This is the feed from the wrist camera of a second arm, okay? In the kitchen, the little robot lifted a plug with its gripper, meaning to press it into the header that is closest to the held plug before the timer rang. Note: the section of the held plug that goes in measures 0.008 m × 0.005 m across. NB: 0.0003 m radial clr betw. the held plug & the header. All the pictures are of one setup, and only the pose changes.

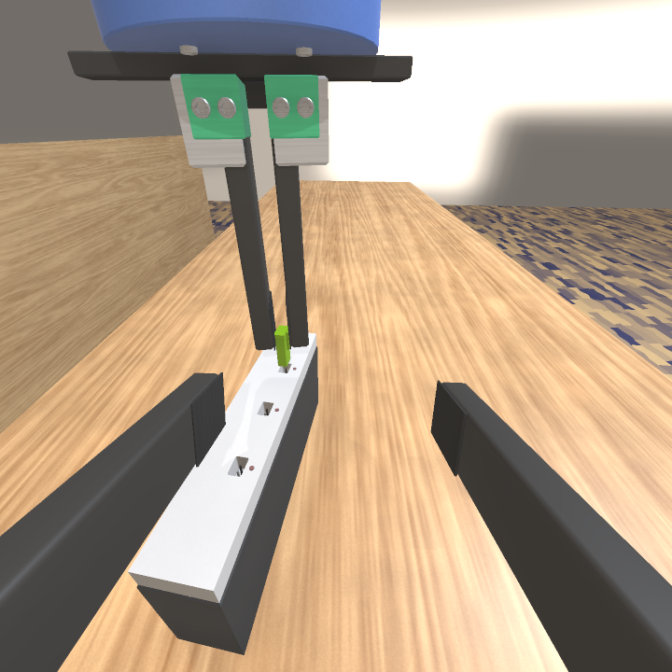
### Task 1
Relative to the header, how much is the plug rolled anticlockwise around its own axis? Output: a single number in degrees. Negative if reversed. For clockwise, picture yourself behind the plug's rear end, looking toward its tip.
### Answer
0

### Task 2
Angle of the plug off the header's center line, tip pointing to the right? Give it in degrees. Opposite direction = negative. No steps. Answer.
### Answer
0

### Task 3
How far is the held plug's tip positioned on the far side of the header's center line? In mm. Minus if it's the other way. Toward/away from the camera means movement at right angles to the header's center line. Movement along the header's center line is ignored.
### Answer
0.0

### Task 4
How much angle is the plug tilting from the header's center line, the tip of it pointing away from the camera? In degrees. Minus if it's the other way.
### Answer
0
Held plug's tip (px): [284, 362]

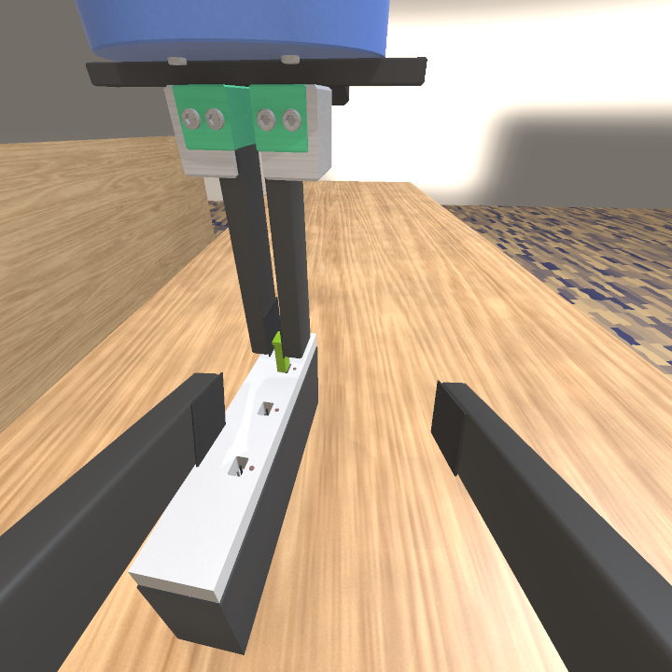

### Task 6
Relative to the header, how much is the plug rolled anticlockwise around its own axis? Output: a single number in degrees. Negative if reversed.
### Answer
0

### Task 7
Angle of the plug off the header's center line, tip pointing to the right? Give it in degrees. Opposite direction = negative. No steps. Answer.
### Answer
1

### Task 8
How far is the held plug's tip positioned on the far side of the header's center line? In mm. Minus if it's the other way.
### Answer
-1.7

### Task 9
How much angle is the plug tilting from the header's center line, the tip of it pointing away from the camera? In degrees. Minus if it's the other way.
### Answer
3
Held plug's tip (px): [283, 367]

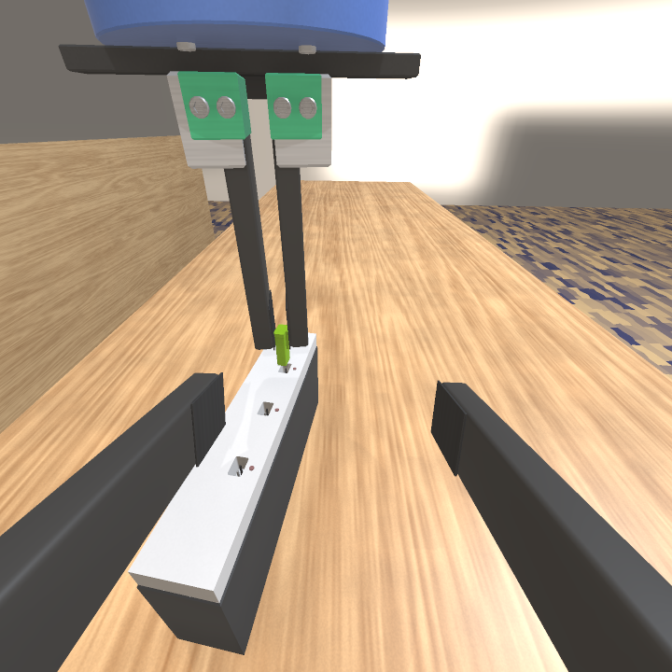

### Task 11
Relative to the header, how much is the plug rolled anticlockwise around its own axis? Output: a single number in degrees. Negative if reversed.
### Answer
0

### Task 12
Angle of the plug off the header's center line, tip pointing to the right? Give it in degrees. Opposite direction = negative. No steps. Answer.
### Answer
0

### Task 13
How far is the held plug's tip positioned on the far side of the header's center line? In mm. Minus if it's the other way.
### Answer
0.0

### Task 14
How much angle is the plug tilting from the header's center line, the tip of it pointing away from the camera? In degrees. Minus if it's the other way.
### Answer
0
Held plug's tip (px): [283, 361]

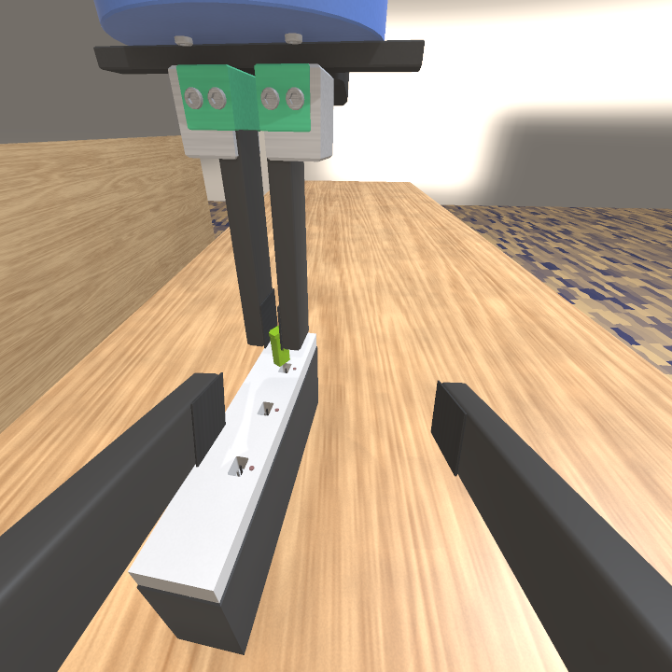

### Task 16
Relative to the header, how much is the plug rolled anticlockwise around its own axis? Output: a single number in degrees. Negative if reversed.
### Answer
-29

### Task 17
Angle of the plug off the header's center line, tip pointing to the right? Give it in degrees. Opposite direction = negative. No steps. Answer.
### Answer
2

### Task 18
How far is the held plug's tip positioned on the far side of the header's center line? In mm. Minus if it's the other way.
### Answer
-2.0

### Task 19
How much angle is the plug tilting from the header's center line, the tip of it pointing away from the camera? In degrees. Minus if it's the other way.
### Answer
2
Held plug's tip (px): [282, 361]

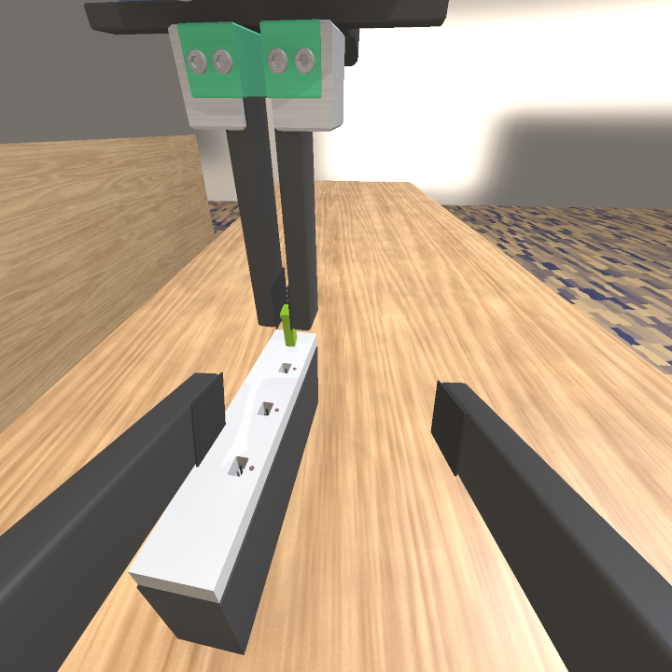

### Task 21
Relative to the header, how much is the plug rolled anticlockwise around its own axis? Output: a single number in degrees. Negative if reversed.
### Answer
6

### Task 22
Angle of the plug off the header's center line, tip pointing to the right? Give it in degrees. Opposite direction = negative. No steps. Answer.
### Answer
3

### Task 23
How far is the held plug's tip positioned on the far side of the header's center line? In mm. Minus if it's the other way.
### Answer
1.8

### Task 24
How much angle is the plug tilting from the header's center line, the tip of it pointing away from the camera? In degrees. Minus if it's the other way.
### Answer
5
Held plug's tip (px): [291, 342]

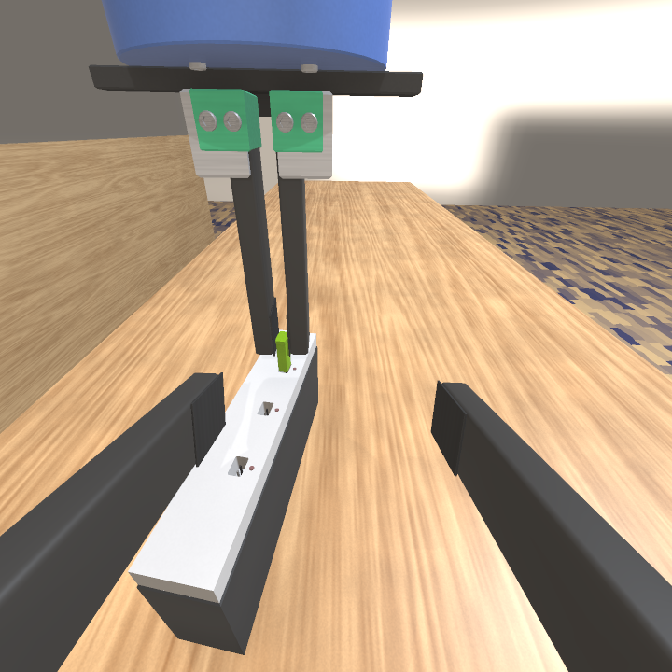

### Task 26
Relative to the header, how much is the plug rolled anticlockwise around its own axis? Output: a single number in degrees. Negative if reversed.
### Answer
0

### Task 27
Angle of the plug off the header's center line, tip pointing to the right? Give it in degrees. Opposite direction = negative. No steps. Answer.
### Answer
0

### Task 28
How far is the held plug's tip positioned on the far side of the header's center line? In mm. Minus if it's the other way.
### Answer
-0.2

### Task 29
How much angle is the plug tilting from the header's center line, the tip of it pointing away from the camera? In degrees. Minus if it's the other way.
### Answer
0
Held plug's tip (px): [285, 367]

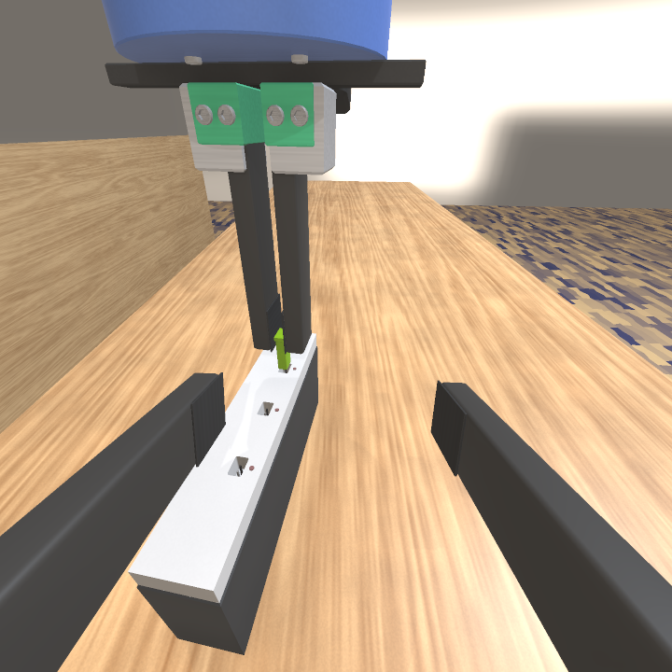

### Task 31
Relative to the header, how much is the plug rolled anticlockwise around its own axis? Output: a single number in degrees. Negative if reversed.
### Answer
0

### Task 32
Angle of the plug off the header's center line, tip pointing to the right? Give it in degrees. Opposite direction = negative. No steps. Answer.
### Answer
0

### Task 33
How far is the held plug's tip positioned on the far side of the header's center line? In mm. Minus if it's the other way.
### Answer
0.0

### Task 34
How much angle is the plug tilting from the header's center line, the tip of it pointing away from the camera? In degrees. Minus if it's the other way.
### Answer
0
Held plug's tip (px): [284, 365]

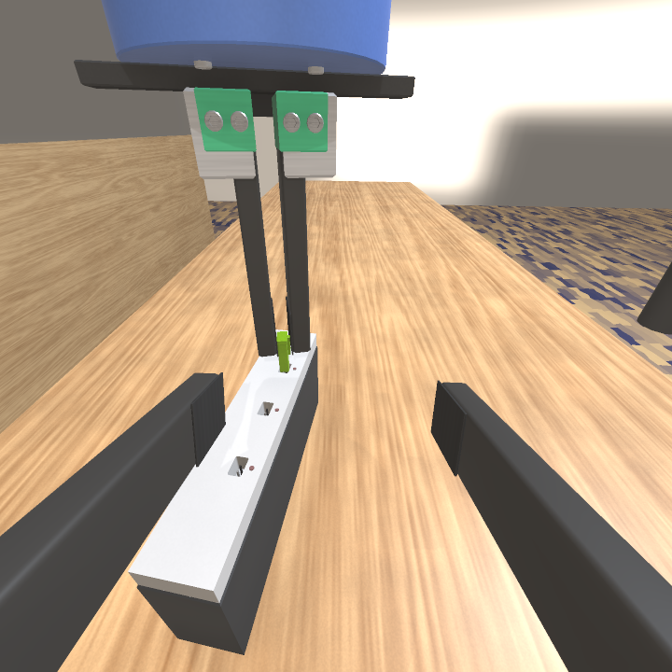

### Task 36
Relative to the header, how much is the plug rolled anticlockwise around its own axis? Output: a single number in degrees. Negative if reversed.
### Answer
15

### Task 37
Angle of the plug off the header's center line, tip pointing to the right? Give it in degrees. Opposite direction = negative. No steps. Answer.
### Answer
0

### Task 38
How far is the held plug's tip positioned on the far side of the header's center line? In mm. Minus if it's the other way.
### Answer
-0.1

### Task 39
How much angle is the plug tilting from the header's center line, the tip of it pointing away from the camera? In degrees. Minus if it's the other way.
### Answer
0
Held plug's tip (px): [284, 367]
